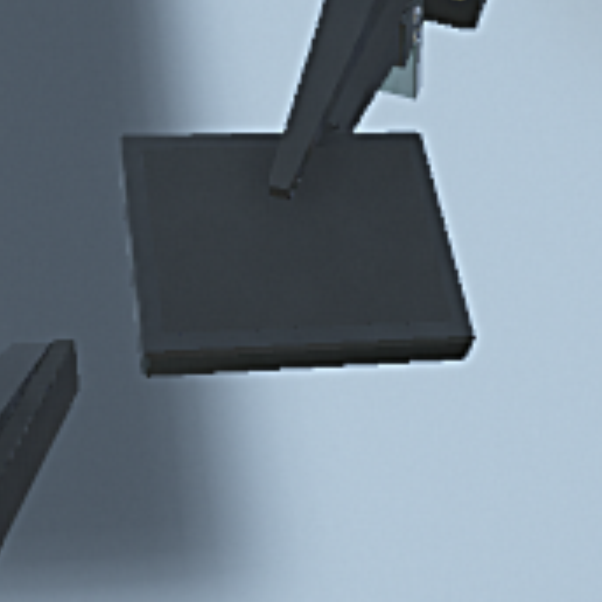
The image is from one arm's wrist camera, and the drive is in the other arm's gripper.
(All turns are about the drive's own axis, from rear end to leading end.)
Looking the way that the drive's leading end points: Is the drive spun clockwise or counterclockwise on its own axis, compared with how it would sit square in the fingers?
counterclockwise
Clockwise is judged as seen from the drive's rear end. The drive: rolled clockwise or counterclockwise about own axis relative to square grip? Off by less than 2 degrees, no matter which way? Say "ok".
counterclockwise
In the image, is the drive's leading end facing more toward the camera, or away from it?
toward
